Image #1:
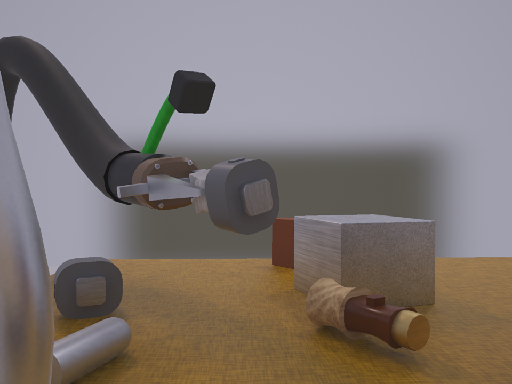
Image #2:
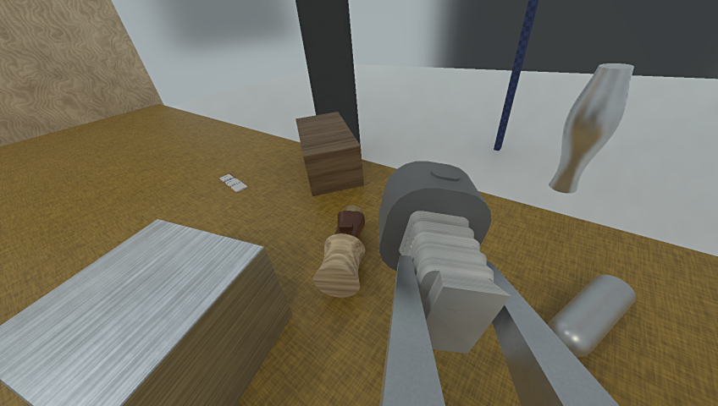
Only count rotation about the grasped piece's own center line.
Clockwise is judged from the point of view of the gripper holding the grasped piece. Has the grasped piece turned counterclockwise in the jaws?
no
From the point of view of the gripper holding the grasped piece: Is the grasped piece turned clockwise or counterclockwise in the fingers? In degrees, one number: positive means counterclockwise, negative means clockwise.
-6
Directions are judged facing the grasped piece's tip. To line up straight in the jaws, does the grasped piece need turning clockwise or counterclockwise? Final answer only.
clockwise
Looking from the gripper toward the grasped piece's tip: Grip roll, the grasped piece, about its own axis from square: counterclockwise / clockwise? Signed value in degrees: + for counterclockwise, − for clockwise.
-6
